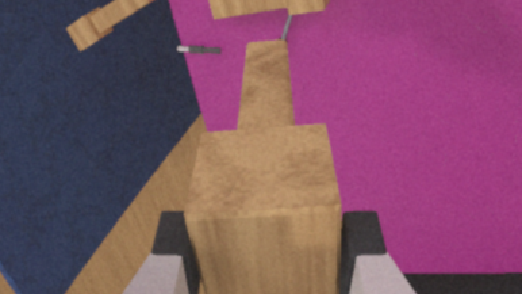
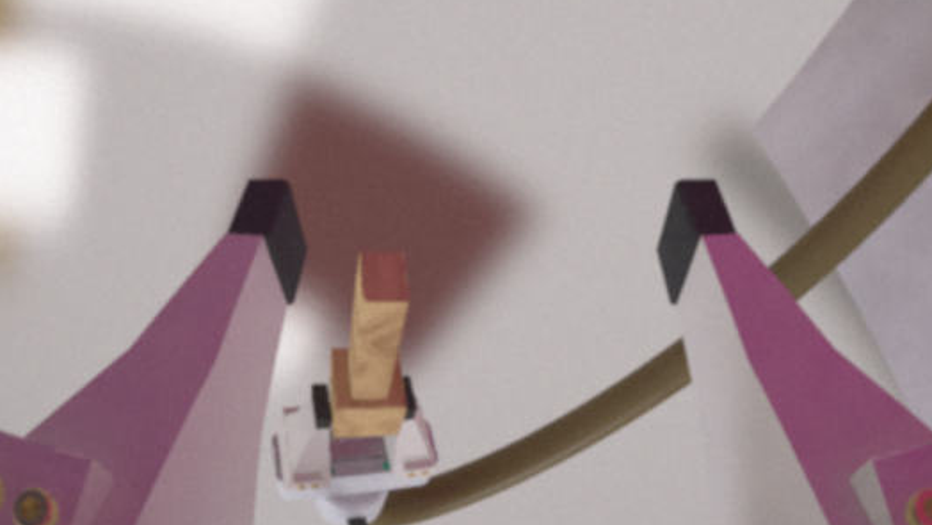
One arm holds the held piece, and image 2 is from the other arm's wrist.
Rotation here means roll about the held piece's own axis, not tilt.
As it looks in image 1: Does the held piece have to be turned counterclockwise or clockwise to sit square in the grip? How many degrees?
5° clockwise
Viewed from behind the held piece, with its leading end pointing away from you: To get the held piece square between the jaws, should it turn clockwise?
yes
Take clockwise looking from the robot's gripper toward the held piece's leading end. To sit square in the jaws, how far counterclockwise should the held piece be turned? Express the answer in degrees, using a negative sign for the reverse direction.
-5
